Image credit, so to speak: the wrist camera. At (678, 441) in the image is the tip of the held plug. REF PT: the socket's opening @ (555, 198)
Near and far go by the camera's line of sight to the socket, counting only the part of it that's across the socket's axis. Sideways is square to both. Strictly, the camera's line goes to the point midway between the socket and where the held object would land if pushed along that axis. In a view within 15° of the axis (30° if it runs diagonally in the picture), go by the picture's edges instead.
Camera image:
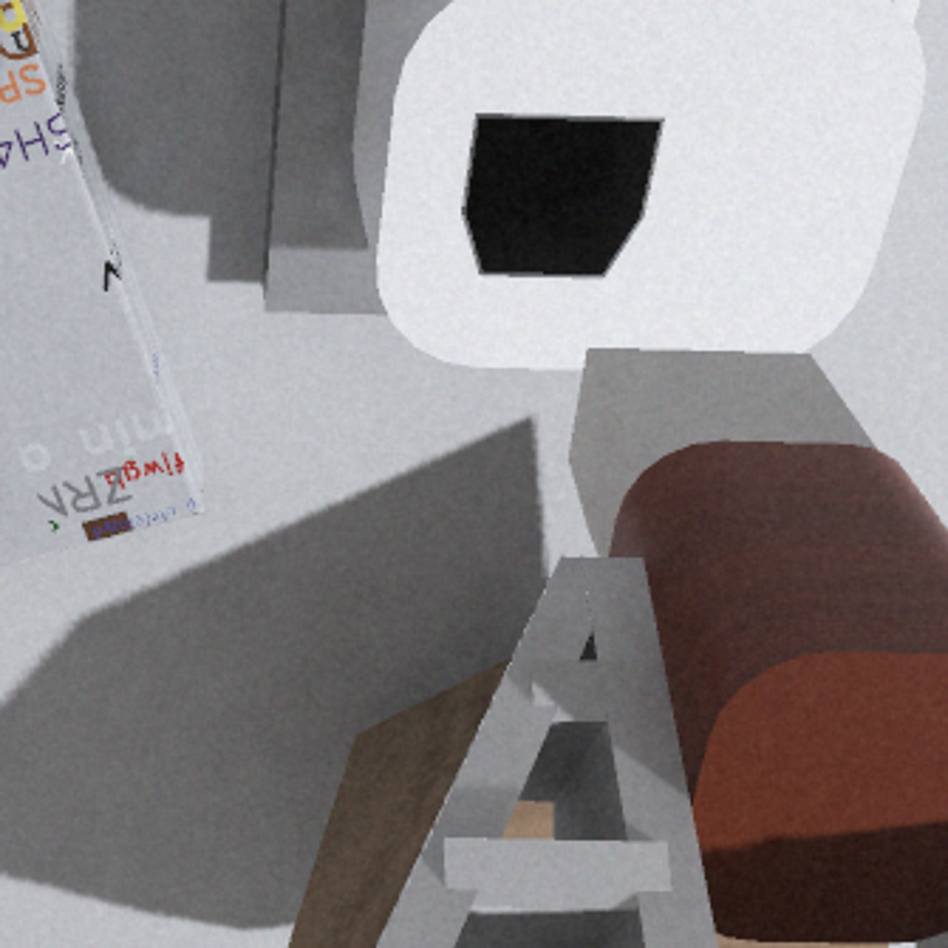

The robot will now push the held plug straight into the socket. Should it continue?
No. Swing the held plug's back end 2° to the left and 5° away from the viewer, pivoting on its leading end. Move the held plug 1.5 mm to the left and 2.1 mm away from the viewer. Then push it straight in.
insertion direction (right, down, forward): [-0.02, -0.66, 0.75]
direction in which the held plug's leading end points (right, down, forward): [-0.01, -0.59, 0.81]
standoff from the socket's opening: 43.1 mm
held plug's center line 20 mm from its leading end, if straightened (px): (755, 624)
